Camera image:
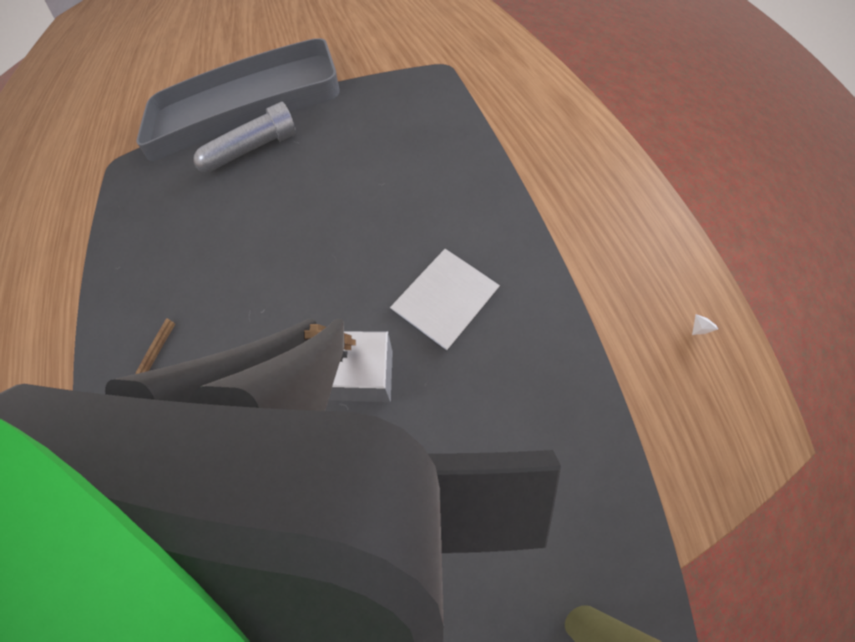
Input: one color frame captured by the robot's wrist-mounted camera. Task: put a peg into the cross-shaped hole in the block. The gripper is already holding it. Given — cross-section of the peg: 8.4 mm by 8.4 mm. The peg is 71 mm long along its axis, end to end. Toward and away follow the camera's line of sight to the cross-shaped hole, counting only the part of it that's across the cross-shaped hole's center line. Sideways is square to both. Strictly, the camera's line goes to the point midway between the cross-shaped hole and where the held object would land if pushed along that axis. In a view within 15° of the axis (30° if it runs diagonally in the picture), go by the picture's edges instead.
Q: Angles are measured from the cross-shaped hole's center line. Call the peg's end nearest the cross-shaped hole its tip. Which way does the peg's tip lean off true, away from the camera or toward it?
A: Away
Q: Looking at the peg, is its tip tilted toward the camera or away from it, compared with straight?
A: away
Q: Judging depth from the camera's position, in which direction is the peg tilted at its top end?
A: Toward the camera's position
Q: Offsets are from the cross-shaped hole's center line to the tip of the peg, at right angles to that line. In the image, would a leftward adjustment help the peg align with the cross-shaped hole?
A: Yes
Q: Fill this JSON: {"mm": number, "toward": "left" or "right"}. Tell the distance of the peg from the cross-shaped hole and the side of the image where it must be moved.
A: {"mm": 7.9, "toward": "left"}
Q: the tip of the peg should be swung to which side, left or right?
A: left
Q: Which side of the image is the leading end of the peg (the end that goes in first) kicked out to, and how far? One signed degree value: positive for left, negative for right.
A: -10°
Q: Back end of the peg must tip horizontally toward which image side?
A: Right
